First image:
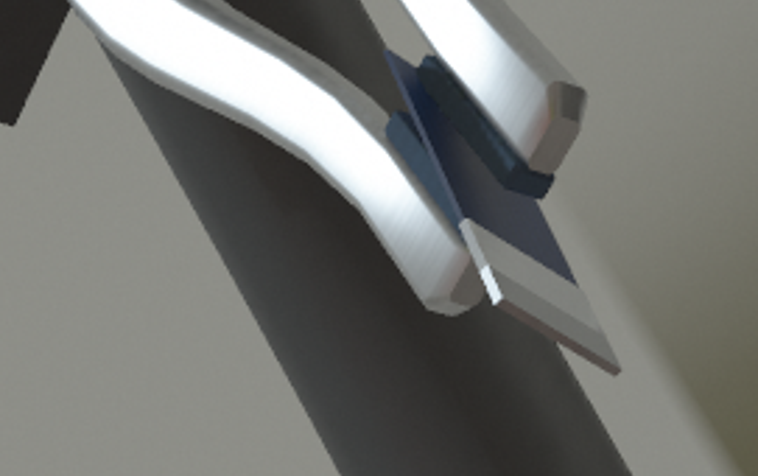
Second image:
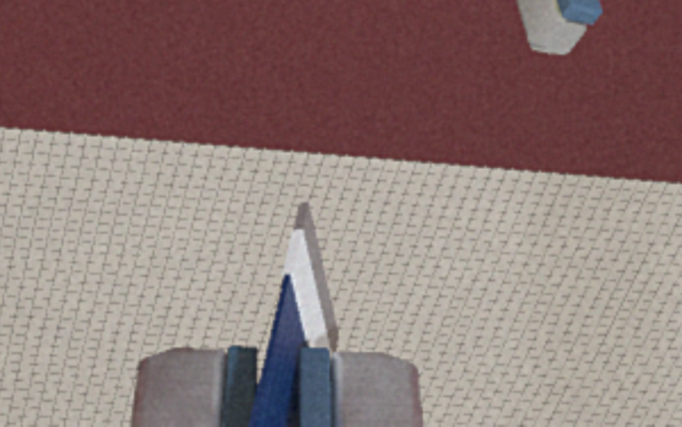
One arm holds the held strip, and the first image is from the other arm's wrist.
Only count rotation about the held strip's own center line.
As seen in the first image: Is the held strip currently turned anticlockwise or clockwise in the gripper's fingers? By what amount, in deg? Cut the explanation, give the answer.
13 deg clockwise

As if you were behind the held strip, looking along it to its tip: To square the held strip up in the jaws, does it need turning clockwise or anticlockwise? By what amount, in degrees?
13 deg clockwise
